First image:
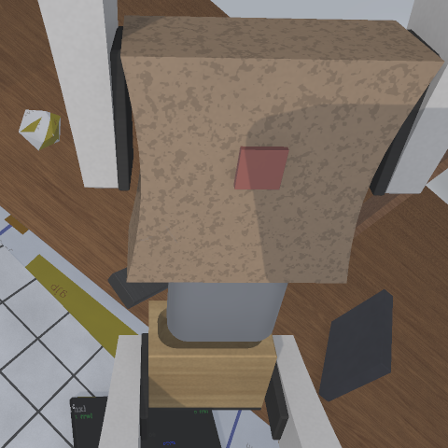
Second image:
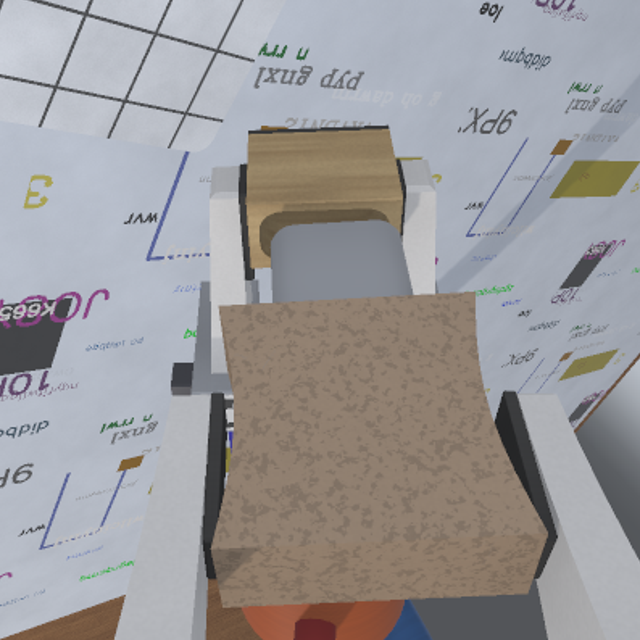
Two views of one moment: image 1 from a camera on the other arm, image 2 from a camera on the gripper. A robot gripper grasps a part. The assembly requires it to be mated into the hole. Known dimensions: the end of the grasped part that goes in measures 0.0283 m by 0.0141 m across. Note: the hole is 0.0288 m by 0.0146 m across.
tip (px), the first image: (218, 321)
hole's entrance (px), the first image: (209, 326)
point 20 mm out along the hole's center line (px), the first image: (216, 276)
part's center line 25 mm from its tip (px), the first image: (231, 254)
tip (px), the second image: (334, 245)
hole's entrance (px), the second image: (324, 235)
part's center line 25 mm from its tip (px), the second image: (345, 330)
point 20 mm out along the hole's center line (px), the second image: (329, 300)
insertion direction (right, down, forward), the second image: [0.00, -0.66, 0.75]
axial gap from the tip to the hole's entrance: 2.9 mm
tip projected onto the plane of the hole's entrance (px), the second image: (334, 236)
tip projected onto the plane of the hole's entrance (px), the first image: (217, 327)

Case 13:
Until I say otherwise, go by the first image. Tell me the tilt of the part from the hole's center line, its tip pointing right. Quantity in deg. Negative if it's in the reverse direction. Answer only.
-1

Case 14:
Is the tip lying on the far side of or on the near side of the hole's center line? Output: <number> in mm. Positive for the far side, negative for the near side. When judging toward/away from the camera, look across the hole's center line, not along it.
-0.1

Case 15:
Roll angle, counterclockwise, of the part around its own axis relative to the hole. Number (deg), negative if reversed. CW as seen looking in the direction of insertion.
1

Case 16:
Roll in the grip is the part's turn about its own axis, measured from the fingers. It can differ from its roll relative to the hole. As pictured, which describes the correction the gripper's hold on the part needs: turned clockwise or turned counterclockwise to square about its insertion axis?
It needs to be turned clockwise.

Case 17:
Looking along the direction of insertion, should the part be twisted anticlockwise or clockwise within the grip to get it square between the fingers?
clockwise

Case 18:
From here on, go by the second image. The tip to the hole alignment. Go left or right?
left

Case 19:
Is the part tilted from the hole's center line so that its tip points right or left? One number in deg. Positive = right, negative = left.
-1
